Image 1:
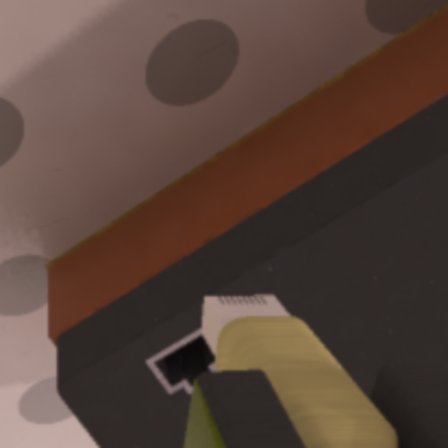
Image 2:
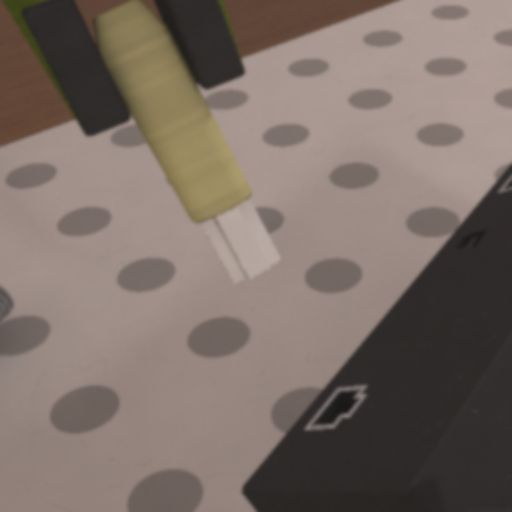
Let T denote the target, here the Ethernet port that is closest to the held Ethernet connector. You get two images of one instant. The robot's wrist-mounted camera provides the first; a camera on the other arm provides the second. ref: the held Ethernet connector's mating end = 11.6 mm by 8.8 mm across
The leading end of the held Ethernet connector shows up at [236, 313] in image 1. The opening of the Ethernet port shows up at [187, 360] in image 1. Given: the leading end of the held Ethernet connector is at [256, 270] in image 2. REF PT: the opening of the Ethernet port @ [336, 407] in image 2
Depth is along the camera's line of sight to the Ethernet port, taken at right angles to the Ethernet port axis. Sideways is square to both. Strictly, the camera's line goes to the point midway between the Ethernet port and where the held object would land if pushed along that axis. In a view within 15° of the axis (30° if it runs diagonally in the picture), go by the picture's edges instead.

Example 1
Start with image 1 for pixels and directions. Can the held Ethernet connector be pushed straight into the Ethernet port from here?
Not yet. Tilt the held Ethernet connector's back end 4.2° left and 2.0° to the near side, pivoting on its tip. Turn it 36.1° counterclockwise, as seen from its back end. Shift the held Ethernet connector 11 mm left and 19 mm to the far side. Then push it straight in.
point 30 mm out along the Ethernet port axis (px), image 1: [209, 429]
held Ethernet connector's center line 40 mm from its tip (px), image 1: [313, 423]
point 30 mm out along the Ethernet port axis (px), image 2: [260, 293]
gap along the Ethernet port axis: 29 mm
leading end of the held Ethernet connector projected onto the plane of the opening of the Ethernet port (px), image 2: [321, 370]
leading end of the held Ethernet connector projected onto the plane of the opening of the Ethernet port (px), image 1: [211, 259]
